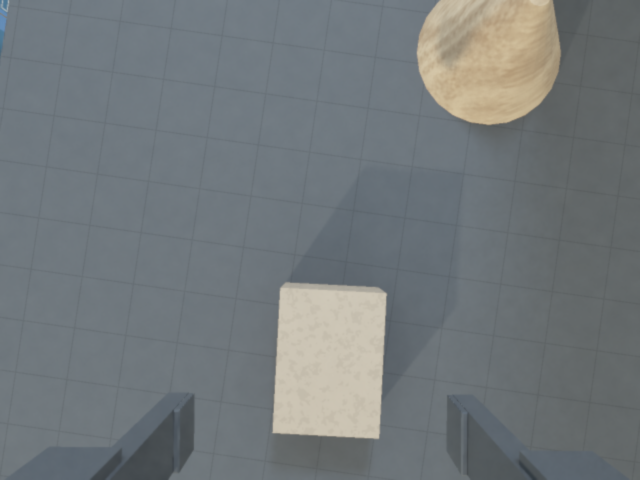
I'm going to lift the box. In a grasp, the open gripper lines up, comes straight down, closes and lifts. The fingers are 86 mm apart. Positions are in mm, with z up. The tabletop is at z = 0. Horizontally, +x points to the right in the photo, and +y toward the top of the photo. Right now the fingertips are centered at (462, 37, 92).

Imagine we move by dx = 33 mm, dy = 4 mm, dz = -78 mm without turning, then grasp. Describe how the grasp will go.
A finger hits the box on the way in.

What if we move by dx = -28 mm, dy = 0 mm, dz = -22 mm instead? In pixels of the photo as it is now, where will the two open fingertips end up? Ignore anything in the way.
(137, 399) and (358, 401)

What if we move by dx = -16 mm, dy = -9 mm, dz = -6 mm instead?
(154, 439) and (397, 441)

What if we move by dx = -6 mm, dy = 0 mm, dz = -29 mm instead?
(199, 395) and (414, 396)

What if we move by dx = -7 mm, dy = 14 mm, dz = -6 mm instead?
(180, 374) and (422, 376)

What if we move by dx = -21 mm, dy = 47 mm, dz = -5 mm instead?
(139, 283) and (383, 285)

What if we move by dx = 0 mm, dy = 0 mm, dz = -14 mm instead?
(204, 407) and (436, 408)

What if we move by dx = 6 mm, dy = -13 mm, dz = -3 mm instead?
(212, 455) and (460, 457)
